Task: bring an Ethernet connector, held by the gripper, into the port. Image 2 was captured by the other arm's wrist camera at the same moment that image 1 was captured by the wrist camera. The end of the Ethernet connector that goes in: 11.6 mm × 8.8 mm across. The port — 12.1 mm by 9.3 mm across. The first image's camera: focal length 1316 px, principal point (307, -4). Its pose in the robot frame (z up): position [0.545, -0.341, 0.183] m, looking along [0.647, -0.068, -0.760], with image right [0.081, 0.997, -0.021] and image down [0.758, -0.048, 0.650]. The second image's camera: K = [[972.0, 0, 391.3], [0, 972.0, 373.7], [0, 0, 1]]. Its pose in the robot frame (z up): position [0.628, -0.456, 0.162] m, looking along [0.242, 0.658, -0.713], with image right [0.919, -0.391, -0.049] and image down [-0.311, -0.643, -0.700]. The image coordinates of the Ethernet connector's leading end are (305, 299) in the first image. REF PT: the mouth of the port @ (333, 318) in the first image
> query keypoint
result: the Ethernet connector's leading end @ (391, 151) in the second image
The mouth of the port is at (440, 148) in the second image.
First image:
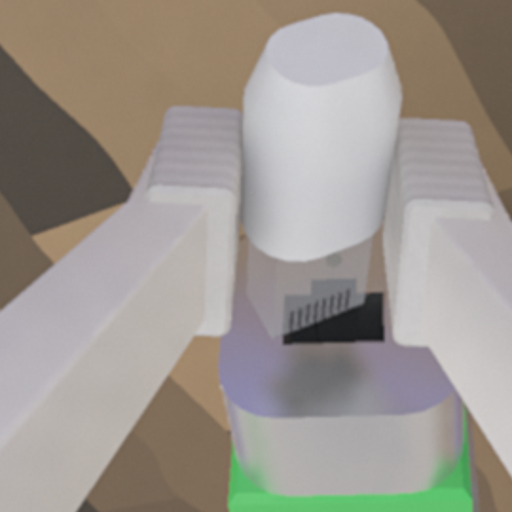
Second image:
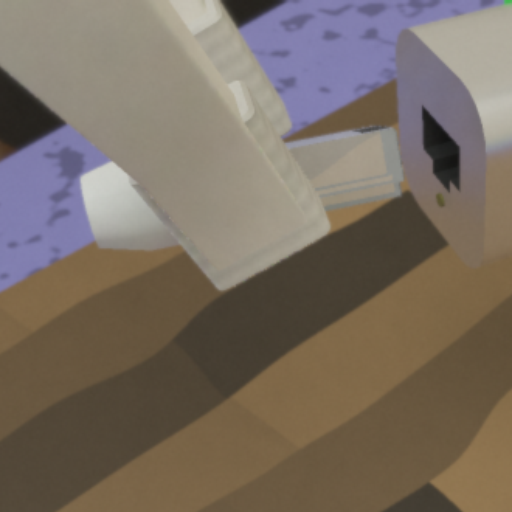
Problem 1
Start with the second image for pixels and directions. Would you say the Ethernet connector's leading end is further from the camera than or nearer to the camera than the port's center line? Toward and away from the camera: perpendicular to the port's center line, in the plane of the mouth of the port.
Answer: Nearer

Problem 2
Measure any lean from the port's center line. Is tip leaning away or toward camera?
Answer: toward

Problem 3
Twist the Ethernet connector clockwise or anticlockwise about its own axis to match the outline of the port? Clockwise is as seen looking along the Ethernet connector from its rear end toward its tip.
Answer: Clockwise

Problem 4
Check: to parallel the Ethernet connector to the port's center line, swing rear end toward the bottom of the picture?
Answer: Yes

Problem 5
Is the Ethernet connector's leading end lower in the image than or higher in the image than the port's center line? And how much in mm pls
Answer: Higher, 1.3 mm

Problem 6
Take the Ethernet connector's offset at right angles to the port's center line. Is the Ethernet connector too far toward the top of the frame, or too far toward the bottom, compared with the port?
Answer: Too far toward the top
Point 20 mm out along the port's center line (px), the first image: (321, 208)
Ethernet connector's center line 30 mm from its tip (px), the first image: (321, 114)
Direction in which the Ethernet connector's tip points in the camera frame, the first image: [-0.06, 0.76, 0.65]
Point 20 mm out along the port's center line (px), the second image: (303, 186)
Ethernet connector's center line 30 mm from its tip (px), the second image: (162, 197)
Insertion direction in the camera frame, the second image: [0.92, -0.31, 0.24]
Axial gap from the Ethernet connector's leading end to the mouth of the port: 8.3 mm
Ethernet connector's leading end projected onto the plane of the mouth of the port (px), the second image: (448, 135)
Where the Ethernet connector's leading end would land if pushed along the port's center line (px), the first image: (310, 342)
